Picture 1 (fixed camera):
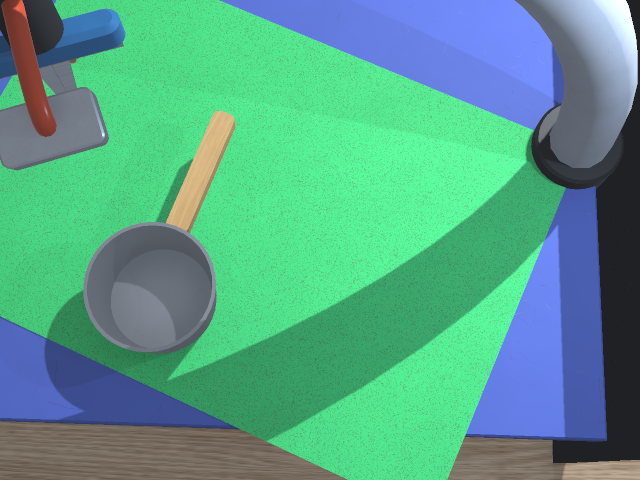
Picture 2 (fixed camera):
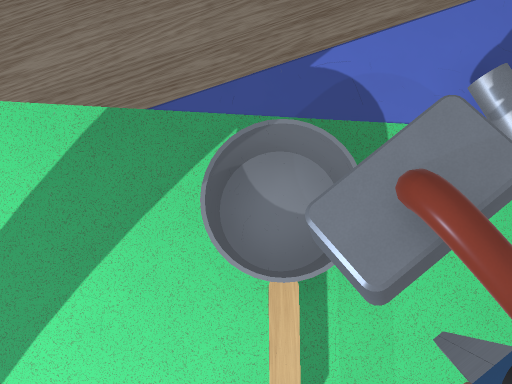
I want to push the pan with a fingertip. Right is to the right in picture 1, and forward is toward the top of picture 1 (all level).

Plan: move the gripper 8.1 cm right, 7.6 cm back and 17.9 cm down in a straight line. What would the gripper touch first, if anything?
The pan
